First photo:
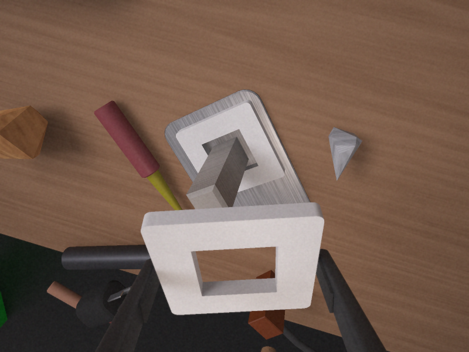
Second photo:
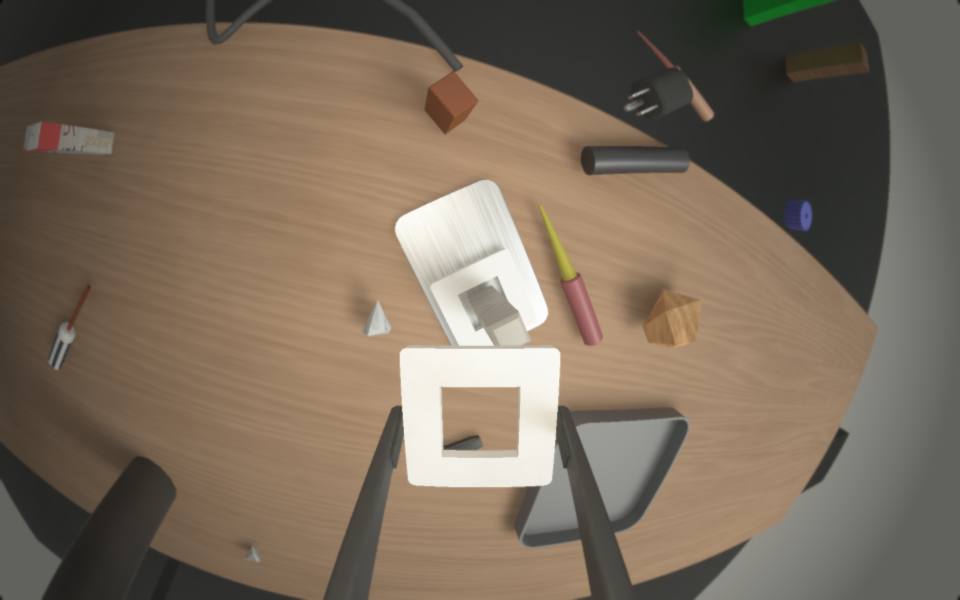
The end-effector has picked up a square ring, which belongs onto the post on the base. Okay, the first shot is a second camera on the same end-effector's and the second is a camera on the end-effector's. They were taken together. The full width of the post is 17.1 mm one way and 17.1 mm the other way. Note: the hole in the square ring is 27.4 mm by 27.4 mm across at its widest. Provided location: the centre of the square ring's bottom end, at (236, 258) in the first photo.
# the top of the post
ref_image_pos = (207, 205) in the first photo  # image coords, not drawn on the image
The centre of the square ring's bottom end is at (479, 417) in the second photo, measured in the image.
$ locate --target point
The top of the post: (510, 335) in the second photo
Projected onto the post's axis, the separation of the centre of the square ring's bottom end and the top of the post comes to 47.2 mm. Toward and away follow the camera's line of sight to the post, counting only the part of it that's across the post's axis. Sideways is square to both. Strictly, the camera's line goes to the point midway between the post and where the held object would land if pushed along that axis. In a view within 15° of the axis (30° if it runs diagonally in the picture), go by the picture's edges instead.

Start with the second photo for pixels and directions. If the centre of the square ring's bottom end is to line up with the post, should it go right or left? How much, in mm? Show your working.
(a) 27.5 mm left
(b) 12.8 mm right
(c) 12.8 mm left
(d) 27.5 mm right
Leading end at (479, 417), post at (510, 335)
Gap along the axis ≈ 47.2 mm
Pushed straight on, it lands at (460, 362)
Its miss has a component of 57.1 px left
Scale that way ≈ 2.08 px/mm
Offset = 57.1 / 2.08 = 27.5 mm
Final answer: d
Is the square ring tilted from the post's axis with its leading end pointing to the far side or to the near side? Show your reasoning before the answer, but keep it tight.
Leading end at (479, 417)
10 mm back along its center line: (479, 429)
If it were straight, that would be at (485, 433)
The difference has a component of 6.2 px to the near side
At about 2.32 px/mm, that's 6.2 / 2.32 = 2.7 mm
Its rear end leans asin(2.7 / 10) = 16° that way, so its leading end points to the far side
Final answer: Far side
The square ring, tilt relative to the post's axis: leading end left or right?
Right
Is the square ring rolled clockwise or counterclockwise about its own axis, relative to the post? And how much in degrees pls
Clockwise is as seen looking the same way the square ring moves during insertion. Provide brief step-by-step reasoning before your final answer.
Across its leading end, its midline runs from (406, 415) to (553, 415)
Matched to the post, that would run from (415, 443) to (548, 387)
So it's rolled about 25° clockwise
Final answer: 25 deg clockwise
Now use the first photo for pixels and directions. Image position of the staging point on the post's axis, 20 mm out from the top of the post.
(196, 231)
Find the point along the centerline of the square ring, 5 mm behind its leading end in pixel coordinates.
(237, 271)
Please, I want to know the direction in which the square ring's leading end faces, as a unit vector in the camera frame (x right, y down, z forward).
[-0.02, -0.66, 0.75]
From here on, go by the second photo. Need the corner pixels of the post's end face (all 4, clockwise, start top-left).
(493, 330), (518, 318), (527, 340), (503, 352)
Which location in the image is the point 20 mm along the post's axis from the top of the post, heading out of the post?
(523, 352)
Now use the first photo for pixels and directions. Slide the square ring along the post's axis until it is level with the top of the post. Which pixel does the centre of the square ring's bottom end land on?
(255, 187)
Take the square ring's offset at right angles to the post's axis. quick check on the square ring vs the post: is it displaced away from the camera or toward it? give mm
toward the camera, 19.9 mm
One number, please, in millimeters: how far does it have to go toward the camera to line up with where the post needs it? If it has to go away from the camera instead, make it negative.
-19.9 mm
